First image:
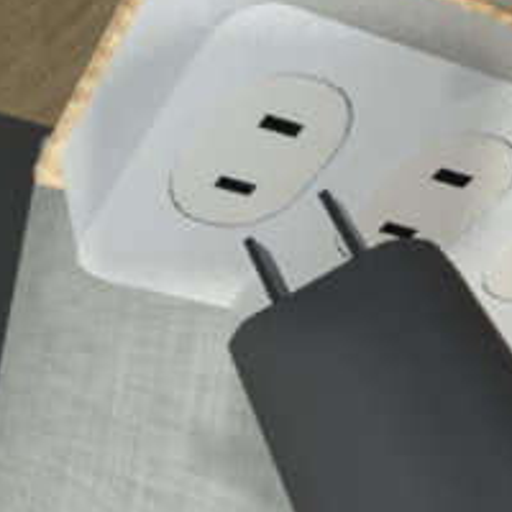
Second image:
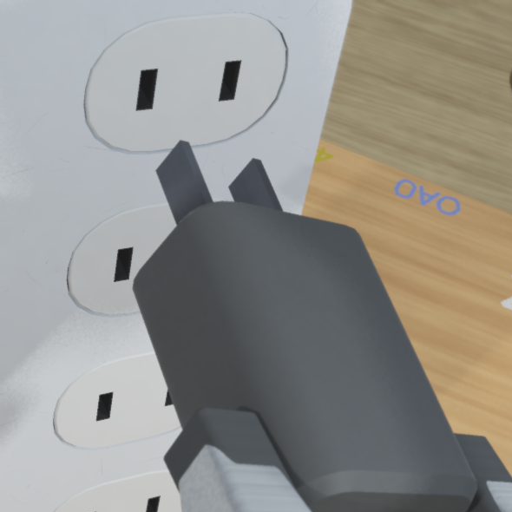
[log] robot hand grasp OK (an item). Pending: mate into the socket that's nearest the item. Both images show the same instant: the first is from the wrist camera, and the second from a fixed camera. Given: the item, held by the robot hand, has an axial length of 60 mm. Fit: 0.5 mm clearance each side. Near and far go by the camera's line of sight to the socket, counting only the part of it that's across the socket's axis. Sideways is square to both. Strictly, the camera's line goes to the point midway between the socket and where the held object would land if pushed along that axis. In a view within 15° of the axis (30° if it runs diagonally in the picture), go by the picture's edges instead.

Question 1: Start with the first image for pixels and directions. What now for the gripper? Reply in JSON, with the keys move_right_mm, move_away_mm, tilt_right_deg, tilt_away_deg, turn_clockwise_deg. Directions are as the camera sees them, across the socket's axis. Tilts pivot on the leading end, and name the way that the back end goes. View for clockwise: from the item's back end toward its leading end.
{"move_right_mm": -0.5, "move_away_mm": -3.5, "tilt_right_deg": -2, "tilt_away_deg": -6, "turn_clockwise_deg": -24}
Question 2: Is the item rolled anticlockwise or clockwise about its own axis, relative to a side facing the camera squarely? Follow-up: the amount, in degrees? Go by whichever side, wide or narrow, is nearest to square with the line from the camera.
Anticlockwise, 11°
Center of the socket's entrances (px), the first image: (257, 157)
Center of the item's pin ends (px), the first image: (291, 222)
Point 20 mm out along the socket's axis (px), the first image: (295, 239)
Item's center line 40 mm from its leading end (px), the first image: (409, 447)
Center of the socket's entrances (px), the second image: (188, 85)
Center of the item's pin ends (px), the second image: (208, 163)
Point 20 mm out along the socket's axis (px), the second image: (240, 175)
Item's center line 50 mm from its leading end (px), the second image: (332, 463)
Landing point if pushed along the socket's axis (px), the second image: (175, 103)
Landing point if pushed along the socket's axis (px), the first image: (267, 169)
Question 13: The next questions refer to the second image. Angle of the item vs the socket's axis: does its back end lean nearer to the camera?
No
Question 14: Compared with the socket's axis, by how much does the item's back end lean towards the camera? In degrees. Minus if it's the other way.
-4
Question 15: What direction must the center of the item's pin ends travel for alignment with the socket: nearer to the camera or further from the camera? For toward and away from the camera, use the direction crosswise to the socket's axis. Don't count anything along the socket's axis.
Nearer
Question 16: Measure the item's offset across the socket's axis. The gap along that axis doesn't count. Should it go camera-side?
Yes.
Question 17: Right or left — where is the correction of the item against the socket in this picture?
Right
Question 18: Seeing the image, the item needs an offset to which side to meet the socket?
The right
